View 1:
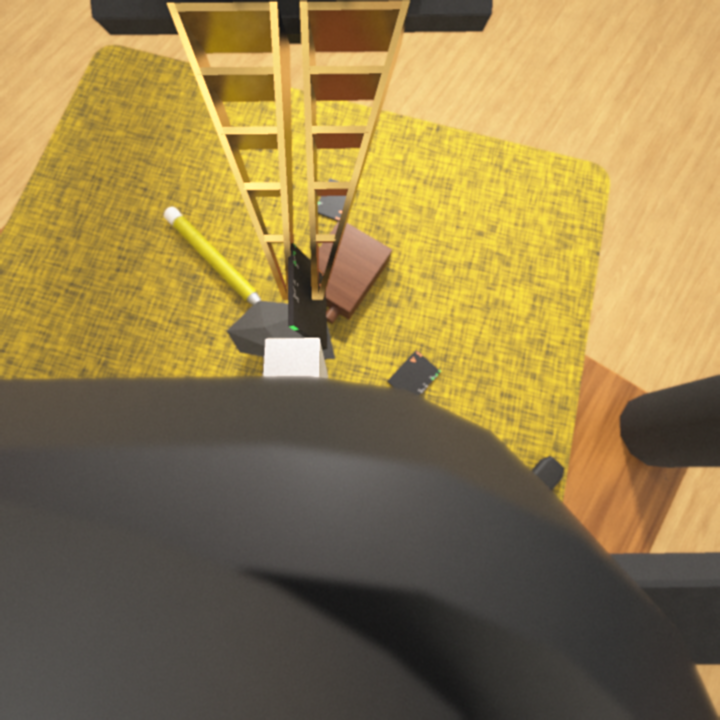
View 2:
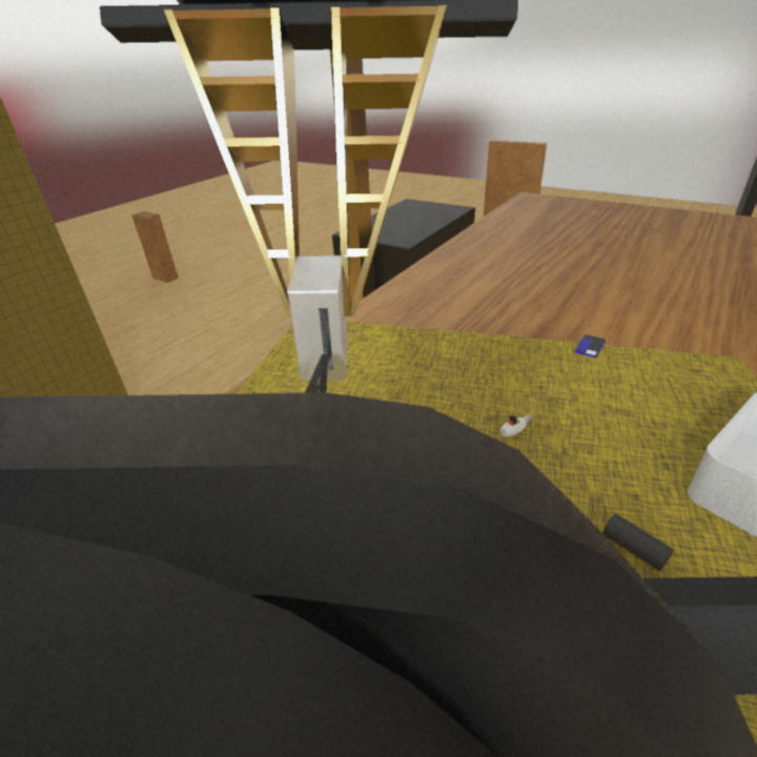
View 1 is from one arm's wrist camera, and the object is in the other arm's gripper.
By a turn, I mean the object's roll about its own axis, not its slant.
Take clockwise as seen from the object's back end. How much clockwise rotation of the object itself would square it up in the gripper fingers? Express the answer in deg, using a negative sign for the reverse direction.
-23.6
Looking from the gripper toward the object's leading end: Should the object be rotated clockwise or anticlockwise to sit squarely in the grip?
anticlockwise
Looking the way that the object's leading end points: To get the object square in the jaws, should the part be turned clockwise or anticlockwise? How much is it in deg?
anticlockwise, 23.6°
